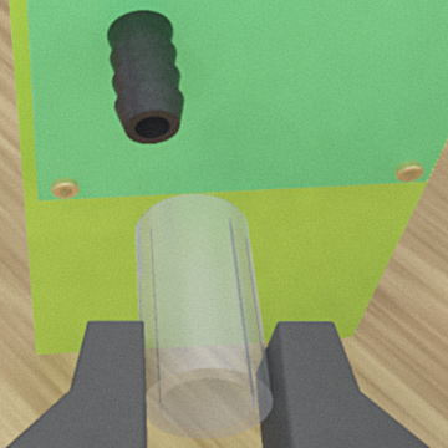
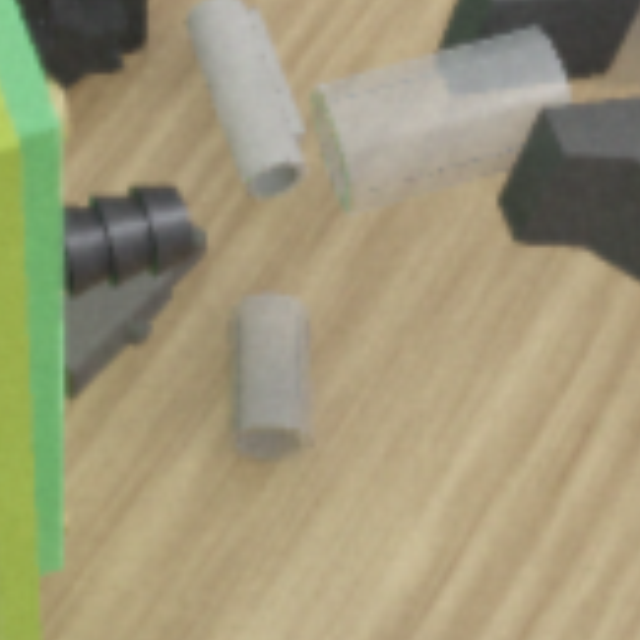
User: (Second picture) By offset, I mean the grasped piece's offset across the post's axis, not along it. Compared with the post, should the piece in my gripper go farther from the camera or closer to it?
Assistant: It should go closer to the camera.
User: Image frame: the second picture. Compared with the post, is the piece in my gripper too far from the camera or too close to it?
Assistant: It's too far from the camera.
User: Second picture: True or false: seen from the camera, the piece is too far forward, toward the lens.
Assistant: False
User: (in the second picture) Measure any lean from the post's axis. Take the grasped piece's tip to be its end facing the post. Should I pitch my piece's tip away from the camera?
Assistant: No.
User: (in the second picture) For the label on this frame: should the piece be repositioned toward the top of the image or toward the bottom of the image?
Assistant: Bottom
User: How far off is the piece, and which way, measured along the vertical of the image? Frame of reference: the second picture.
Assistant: 3.6 mm toward the top
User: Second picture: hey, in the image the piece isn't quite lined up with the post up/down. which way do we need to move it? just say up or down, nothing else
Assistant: down
